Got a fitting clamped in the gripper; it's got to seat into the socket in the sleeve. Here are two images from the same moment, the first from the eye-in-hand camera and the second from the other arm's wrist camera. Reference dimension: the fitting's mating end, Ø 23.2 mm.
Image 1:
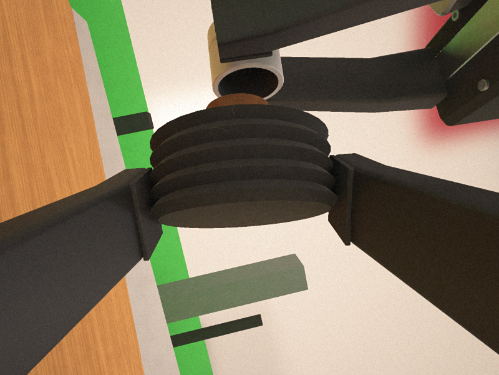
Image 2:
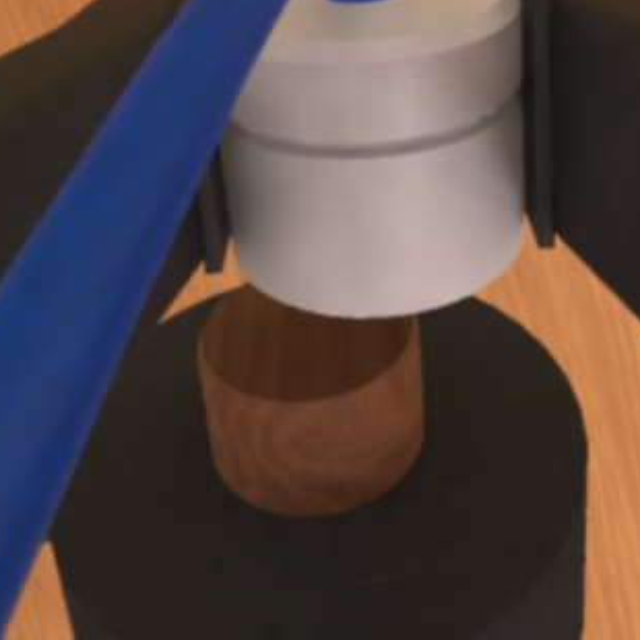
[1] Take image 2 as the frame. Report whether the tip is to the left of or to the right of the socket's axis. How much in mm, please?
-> 7.9 mm left
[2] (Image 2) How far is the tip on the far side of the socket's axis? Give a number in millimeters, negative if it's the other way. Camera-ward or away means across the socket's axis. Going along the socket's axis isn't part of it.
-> 5.7
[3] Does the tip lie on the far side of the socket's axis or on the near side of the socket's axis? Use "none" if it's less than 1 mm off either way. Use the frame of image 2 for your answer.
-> far side
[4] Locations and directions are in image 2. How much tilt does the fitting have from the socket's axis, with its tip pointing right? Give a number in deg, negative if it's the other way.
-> 0
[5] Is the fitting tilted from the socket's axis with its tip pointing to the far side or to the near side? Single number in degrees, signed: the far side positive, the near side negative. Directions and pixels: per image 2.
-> -3
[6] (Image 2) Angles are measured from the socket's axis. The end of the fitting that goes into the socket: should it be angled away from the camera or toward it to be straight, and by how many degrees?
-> Away from the camera, 3°
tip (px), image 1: (237, 110)
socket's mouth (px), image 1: (248, 86)
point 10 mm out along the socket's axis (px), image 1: (251, 110)
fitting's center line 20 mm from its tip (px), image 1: (241, 165)
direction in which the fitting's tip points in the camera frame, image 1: [-0.07, -0.97, 0.23]
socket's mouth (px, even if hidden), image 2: (378, 232)
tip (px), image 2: (307, 326)
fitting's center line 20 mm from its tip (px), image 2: (322, 472)
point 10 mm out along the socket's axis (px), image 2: (385, 320)
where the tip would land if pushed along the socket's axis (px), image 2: (295, 210)
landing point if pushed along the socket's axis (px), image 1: (233, 75)
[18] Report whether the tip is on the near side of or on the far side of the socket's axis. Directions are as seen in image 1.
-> near side
